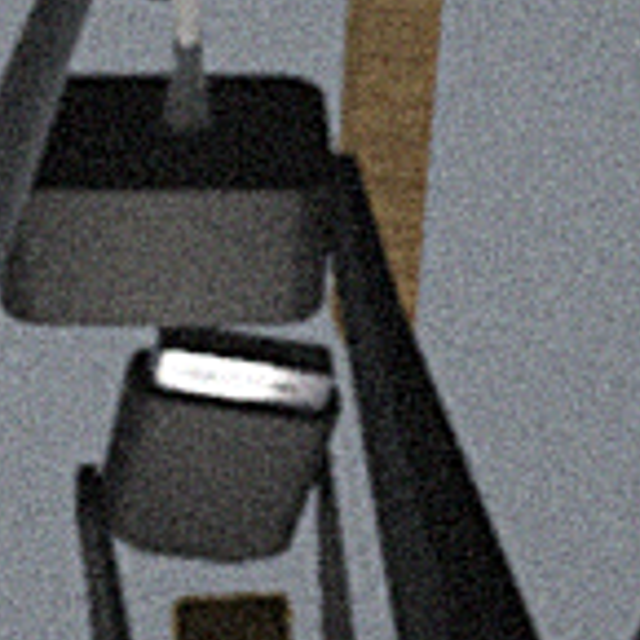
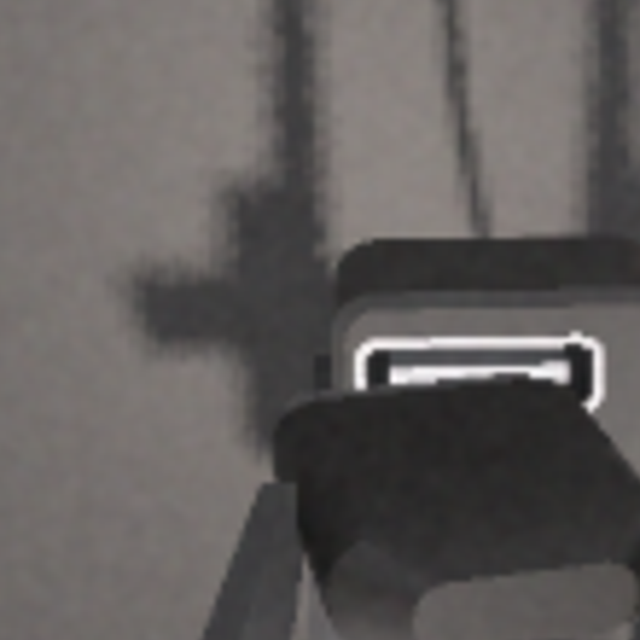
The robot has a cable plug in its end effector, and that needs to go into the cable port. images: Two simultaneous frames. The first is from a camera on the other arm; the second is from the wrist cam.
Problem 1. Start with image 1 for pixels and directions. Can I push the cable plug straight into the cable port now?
No. Swing the cable plug's rear end 12 degrees right, pivoting on its tip. Shift the cable plug 8.5 mm left and 4.8 mm towards the camera. Then push it straight in.

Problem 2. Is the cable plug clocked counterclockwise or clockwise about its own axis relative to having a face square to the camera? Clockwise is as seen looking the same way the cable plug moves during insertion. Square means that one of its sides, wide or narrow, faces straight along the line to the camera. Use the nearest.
clockwise

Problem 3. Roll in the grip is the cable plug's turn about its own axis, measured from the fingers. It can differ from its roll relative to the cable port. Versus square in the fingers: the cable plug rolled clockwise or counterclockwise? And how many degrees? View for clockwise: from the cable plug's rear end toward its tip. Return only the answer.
0 degrees
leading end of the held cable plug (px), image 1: [246, 347]
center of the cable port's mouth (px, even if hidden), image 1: [188, 255]
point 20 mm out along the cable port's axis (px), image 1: [189, 361]
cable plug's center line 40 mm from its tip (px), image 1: [192, 522]
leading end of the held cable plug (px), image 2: [412, 412]
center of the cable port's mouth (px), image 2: [479, 377]
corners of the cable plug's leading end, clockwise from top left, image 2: [287, 393], [532, 368], [531, 430], [290, 457]
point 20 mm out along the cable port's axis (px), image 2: [489, 443]
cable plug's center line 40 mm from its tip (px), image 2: [511, 581]
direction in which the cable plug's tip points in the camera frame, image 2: [-0.28, -0.47, 0.84]
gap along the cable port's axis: 21.6 mm
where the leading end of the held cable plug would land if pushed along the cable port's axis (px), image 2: [408, 343]
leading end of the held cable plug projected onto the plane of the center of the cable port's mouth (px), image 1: [250, 234]
